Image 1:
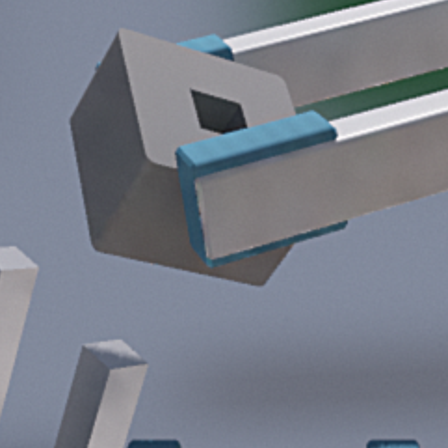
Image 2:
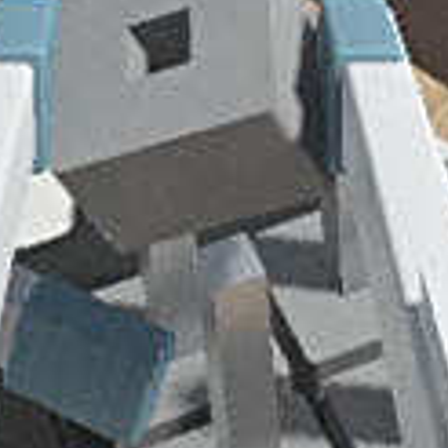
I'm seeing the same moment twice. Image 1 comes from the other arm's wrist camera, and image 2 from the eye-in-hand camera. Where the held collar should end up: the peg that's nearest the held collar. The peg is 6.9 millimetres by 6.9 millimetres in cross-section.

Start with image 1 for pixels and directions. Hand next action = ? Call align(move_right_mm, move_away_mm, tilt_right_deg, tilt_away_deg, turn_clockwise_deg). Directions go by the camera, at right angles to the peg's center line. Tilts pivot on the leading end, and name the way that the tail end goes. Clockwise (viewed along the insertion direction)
align(-0.7, -0.8, -13, 16, -21)
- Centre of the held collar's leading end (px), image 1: [165, 202]
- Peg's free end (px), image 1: [115, 354]
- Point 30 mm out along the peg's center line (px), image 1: [171, 162]
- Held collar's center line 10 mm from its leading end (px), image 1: [198, 150]
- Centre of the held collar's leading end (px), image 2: [218, 129]
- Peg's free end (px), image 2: [229, 261]
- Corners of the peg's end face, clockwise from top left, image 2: [192, 250], [244, 231], [266, 272], [213, 292]
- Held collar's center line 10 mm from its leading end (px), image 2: [182, 78]
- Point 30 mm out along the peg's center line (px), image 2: [210, 85]
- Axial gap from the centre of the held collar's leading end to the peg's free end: 24.1 mm
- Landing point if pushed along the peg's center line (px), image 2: [232, 268]
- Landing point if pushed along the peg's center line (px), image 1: [121, 353]
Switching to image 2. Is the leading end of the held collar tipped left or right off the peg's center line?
Right
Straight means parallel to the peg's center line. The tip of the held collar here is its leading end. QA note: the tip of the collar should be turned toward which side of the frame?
Left
